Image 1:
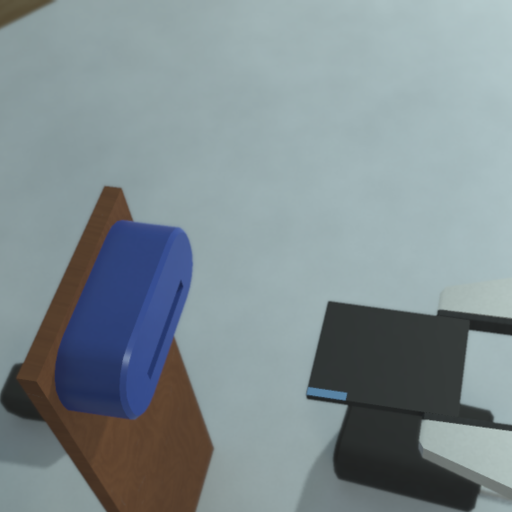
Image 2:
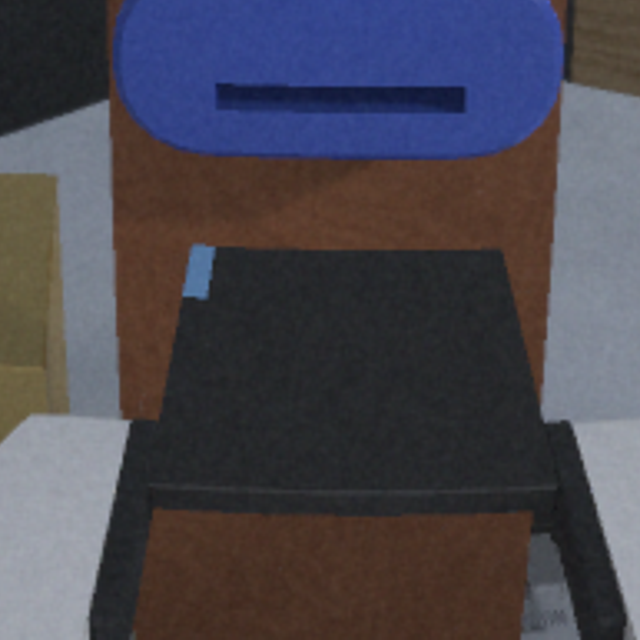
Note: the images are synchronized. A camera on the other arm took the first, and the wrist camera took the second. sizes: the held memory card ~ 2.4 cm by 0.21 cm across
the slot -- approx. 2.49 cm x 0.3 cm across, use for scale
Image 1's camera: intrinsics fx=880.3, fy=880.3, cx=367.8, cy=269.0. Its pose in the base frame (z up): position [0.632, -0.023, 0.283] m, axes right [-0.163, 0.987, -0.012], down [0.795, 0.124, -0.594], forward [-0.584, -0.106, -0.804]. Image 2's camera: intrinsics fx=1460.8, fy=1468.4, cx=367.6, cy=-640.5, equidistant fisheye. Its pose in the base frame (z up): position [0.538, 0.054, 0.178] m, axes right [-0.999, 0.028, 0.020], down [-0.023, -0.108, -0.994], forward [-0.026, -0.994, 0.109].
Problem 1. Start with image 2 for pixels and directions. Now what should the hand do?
It's lined up and straight, so slide it straight in.
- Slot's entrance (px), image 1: (166, 328)
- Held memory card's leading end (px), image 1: (317, 348)
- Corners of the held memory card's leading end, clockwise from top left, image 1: (327, 300), (328, 305), (306, 399), (305, 394)
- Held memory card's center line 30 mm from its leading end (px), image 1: (454, 367)
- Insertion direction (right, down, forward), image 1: [-0.99, -0.12, 0.11]
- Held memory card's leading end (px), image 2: (347, 260)
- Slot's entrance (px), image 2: (340, 100)
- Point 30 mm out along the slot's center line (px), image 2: (345, 236)
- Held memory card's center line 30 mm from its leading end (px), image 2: (352, 485)
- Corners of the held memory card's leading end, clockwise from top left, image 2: (192, 243), (501, 247), (500, 269), (192, 266)
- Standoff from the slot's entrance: 34 mm
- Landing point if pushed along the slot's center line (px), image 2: (341, 99)
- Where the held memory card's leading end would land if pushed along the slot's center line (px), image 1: (166, 327)
